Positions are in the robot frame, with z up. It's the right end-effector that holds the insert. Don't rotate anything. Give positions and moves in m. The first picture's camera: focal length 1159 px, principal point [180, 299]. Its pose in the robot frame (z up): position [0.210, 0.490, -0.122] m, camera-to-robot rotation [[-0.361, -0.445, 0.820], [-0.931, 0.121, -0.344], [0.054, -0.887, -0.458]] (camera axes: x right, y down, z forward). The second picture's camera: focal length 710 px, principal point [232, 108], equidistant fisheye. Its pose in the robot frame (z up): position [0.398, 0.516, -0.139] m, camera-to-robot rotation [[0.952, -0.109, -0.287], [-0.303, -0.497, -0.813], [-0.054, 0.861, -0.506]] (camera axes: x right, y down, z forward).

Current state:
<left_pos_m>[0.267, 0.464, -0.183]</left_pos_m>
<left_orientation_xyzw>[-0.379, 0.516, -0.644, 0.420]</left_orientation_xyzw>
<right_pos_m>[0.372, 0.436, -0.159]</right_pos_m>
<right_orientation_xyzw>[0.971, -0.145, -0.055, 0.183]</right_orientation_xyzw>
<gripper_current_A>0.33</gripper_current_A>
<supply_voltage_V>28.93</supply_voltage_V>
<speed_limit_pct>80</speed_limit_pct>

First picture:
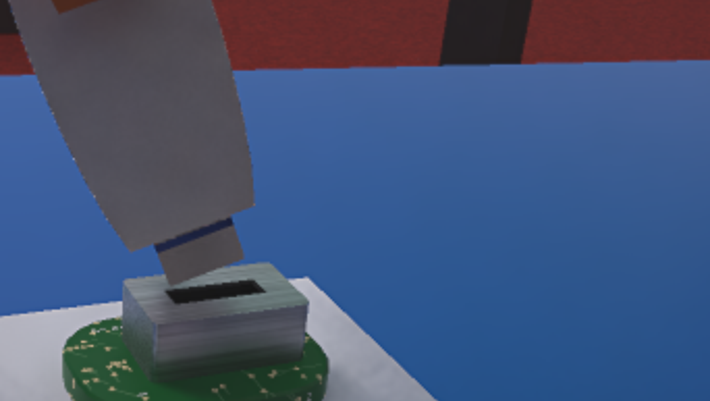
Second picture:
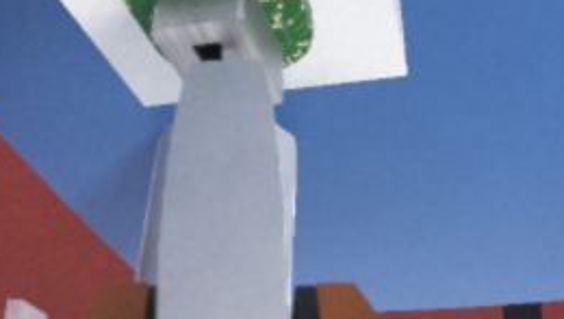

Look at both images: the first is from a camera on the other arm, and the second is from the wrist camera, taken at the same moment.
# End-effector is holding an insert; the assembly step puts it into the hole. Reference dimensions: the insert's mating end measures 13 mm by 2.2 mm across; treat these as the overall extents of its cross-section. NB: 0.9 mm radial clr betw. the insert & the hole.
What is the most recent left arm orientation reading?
[-0.379, 0.516, -0.644, 0.420]
